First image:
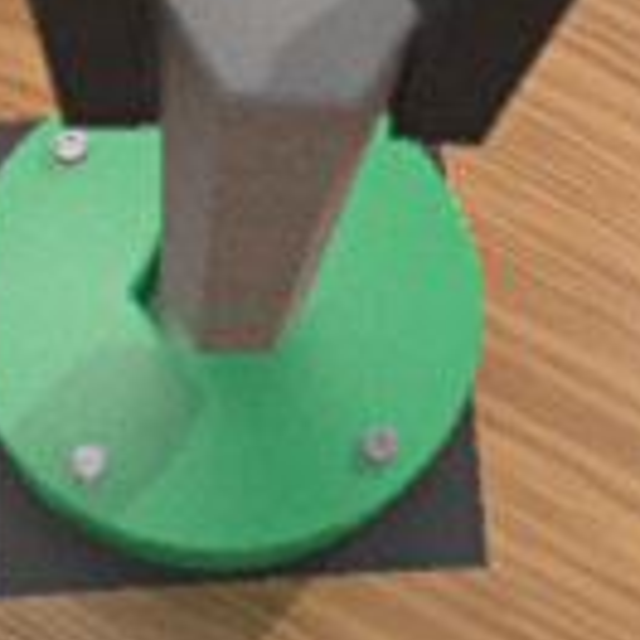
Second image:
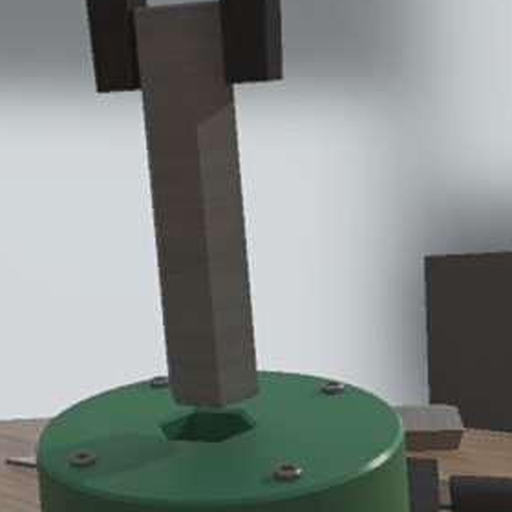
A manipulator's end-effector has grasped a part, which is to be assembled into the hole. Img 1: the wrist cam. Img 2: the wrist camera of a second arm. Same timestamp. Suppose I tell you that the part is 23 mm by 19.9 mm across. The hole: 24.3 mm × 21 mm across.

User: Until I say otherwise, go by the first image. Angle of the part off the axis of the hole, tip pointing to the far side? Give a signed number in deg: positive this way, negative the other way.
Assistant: 2
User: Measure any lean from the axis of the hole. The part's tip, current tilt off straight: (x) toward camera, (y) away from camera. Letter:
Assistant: y
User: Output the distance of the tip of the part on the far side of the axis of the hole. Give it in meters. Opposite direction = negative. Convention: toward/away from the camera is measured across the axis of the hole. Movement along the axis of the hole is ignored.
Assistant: -0.0035
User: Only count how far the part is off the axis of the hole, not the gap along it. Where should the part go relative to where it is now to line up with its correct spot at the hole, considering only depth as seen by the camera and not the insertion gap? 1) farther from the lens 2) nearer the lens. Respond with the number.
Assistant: 1
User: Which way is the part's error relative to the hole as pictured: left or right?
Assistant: Right
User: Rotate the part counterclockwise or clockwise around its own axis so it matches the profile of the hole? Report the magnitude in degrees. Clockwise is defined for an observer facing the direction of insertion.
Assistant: counterclockwise, 5 degrees
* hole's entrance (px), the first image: x=205, y=288
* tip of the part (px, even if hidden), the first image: x=234, y=294
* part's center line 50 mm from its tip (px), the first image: x=257, y=176
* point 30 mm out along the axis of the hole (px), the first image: x=210, y=222
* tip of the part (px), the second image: x=213, y=392
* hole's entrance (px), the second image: x=205, y=423
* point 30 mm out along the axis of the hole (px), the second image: x=195, y=303
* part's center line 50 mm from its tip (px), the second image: x=195, y=186
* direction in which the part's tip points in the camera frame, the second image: [0.10, 0.99, 0.12]
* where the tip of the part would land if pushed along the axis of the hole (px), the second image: x=216, y=431
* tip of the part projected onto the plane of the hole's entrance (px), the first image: x=231, y=312
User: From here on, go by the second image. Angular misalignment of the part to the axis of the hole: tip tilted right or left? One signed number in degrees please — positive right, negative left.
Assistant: 0
